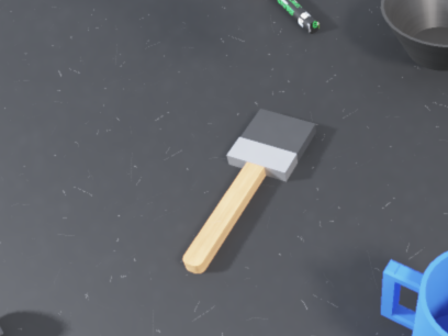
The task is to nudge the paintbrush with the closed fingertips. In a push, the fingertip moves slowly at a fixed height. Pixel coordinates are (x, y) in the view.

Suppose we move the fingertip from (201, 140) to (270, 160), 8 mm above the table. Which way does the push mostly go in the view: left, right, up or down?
right

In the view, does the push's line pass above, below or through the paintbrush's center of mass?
Above it

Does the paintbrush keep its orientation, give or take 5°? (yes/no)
no
